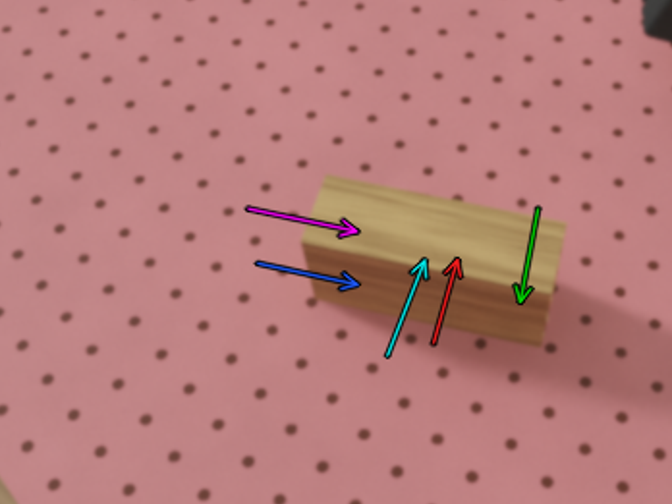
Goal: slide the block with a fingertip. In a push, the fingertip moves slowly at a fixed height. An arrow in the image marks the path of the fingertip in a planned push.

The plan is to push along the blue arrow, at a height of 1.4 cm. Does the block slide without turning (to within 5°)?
No.
